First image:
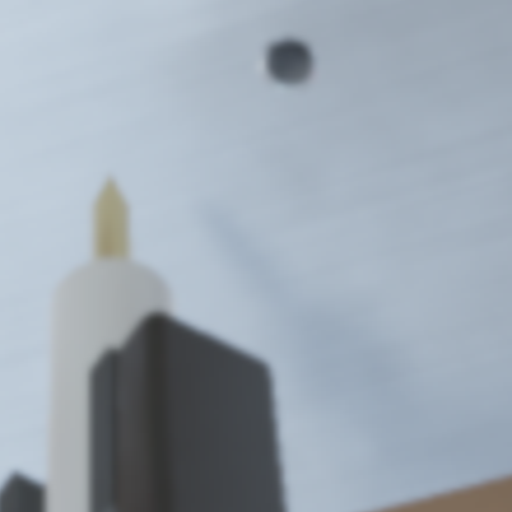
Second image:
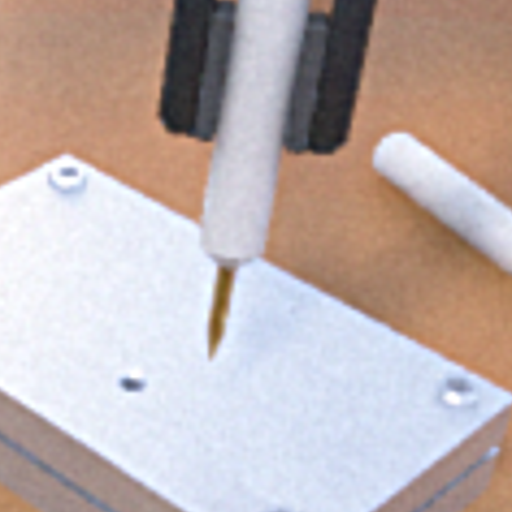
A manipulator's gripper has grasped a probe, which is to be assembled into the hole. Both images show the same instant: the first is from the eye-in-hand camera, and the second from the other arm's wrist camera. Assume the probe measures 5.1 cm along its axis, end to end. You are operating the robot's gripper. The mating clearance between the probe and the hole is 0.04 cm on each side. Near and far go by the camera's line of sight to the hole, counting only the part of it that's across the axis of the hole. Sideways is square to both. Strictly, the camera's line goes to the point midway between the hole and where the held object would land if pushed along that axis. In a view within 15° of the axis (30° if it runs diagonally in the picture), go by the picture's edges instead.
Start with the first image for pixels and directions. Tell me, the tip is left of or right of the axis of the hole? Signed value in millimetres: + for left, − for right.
7.9
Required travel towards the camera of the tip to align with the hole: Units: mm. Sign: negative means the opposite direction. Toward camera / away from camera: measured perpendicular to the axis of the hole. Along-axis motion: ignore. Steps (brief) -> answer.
The first image: tip at (109, 177), hole at (288, 65)
The second image: tip at (210, 360), hole at (132, 381)
Let g be the gap along the axis, d the offset away from the first image's camera, and s the offset to the right in the first image
s ≈ -7.9 mm
In the first image it looks 10.9 mm out along the axis: 0.38 g + 0.92 d + 0.06 s = 10.9
In the second image it looks 3.5 mm out along the axis: 0.78 g + 0.09 d + 0.62 s = 3.5
Solving: g = 9.8 mm, d = 8.3 mm
Final answer: 8.3
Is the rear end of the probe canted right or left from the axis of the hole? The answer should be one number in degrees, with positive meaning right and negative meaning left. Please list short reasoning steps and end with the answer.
Tip at (109, 177)
10 mm back along its center line: (111, 264)
If it were straight, that would be at (78, 241)
The difference has a component of 39.8 px right
At about 16.19 px/mm, that's 39.8 / 16.19 = 2.5 mm
Its rear end leans asin(2.5 / 10) = 14° that way, so its tip points left
Final answer: 14
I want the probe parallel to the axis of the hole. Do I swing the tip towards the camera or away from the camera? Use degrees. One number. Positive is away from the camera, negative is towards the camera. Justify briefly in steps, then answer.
Tip at (109, 177)
10 mm back along its center line: (111, 264)
If it were straight, that would be at (78, 241)
The difference has a component of 10.4 px away from the camera
At about 14.33 px/mm, that's 10.4 / 14.33 = 0.7 mm
Its rear end leans asin(0.7 / 10) = 4° that way, so its tip points towards the camera
Final answer: 4
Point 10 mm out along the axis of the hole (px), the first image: (267, 121)
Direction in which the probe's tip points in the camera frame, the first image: [-0.02, -0.54, 0.84]
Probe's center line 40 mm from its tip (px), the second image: (268, 33)
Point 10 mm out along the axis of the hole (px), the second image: (139, 320)
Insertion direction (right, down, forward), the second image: [-0.01, 0.73, 0.68]
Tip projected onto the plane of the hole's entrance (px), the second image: (201, 421)
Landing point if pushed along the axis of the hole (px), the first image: (138, 120)
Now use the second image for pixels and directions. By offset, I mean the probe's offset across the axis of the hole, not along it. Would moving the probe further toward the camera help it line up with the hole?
No
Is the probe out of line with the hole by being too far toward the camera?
Yes
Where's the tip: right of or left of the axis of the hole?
Right
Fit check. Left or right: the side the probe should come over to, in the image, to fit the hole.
Left
